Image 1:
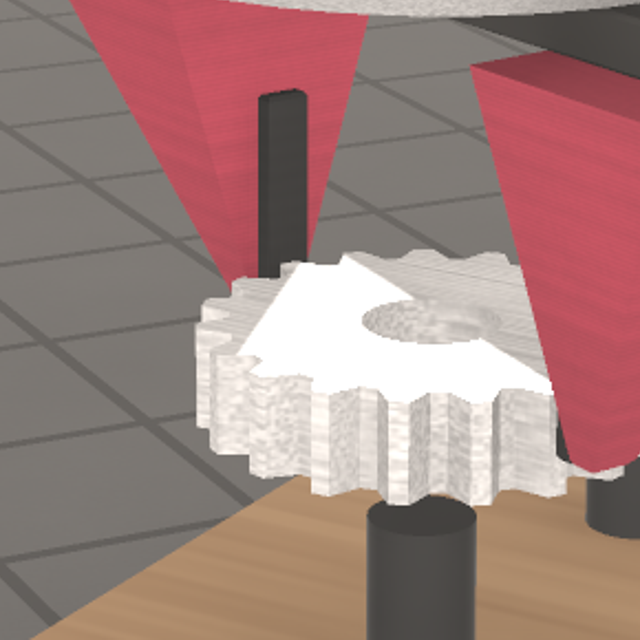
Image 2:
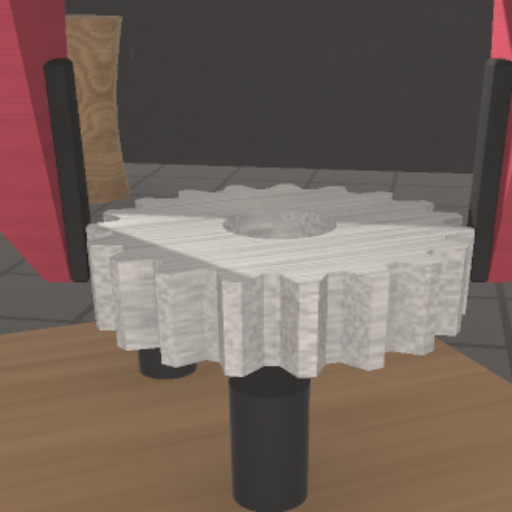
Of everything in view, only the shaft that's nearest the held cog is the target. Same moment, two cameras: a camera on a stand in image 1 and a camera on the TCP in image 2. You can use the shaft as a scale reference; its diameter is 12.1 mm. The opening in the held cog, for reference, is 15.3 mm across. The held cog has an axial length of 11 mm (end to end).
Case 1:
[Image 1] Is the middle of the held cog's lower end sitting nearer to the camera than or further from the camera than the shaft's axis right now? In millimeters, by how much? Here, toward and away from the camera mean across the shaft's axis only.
Nearer, 1.3 mm

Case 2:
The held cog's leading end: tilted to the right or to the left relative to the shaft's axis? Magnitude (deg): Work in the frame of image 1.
0 degrees

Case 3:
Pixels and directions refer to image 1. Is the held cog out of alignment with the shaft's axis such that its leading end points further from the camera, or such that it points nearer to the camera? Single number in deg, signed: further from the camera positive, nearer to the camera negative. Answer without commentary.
0

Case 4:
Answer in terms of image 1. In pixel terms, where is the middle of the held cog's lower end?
[430, 417]

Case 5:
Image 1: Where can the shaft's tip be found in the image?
[421, 515]

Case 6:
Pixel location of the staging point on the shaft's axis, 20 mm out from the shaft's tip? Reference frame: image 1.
[423, 341]

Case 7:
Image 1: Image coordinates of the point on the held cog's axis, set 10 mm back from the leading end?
[431, 330]

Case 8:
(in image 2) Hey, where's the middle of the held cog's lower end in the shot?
[279, 303]

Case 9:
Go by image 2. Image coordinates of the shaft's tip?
[269, 380]

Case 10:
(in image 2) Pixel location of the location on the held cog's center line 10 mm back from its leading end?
[279, 232]

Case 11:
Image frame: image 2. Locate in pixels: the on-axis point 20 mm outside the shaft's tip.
[268, 244]

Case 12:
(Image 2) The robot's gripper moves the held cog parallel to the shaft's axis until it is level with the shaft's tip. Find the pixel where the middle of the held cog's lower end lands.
[279, 380]

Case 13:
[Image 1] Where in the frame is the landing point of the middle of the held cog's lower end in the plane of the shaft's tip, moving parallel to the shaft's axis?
[429, 519]

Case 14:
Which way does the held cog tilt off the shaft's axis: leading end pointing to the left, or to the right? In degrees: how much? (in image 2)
0 degrees
